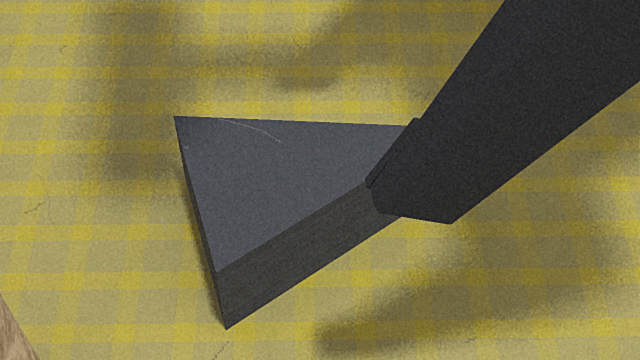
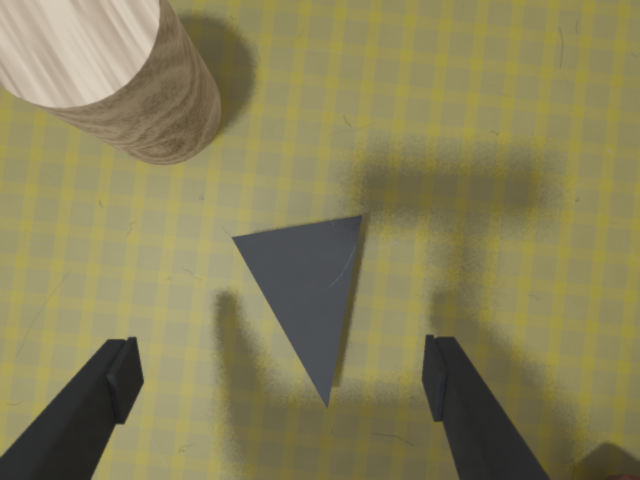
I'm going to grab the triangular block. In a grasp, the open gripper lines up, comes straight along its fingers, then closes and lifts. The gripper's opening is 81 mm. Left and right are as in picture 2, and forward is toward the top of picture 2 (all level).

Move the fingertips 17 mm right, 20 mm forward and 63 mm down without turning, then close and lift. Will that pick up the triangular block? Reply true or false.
true

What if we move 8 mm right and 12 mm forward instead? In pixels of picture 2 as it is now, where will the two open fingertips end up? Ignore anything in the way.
(169, 318) and (450, 316)

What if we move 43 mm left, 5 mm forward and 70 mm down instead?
(95, 313) and (287, 311)

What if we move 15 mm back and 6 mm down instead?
(147, 406) and (419, 404)

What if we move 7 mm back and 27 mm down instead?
(167, 362) and (406, 360)

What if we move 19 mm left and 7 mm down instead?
(85, 354) and (355, 352)

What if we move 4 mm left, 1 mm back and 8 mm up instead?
(117, 370) and (416, 367)
